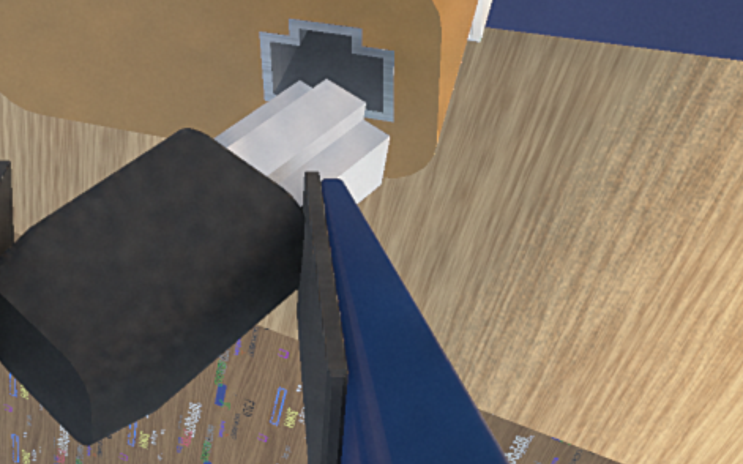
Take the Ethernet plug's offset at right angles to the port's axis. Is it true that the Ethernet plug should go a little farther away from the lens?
No

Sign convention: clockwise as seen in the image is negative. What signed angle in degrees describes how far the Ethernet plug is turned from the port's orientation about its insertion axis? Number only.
-7.3

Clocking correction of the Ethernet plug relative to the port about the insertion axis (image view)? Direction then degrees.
CCW 7.3 deg

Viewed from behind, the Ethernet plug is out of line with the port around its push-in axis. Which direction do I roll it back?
Counterclockwise

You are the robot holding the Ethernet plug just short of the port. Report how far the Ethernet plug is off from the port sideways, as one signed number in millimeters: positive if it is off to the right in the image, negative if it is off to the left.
+4 mm

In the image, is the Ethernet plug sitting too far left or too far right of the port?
Right

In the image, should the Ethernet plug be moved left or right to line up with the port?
Left

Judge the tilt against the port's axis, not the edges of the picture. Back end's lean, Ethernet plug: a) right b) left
b
